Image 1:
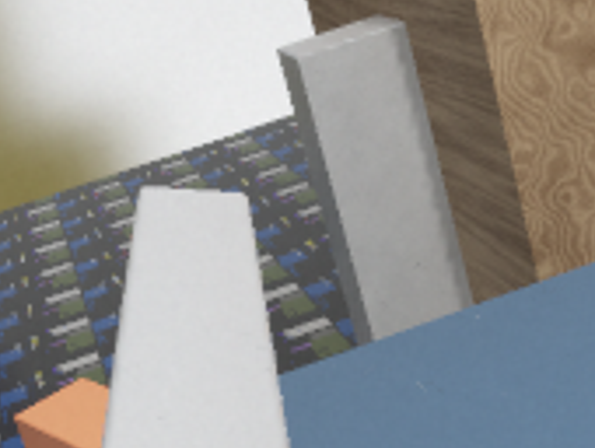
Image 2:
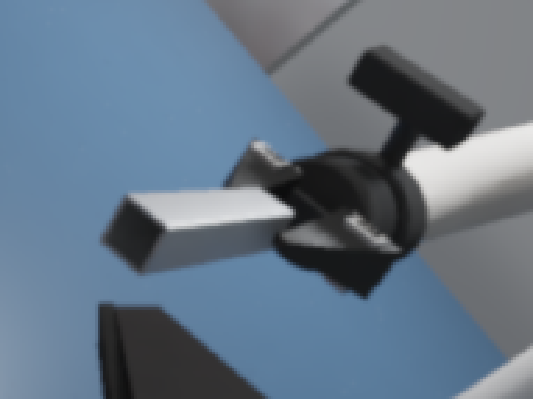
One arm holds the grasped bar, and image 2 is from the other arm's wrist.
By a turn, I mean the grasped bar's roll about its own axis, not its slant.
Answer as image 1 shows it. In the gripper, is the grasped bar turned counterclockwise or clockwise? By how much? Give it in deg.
clockwise, 4°
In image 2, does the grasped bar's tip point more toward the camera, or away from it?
toward
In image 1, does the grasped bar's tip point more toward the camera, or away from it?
away
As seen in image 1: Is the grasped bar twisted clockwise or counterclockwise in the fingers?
clockwise
